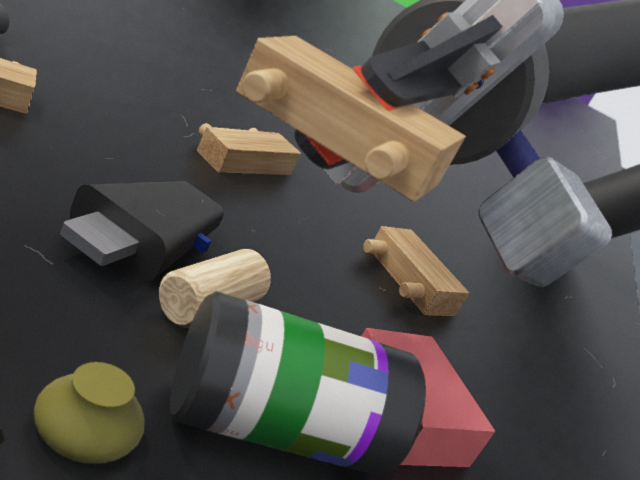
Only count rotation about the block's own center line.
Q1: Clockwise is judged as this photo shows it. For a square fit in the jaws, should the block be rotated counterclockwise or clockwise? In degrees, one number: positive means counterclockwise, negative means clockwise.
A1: -20.0
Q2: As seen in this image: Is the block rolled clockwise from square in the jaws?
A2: No
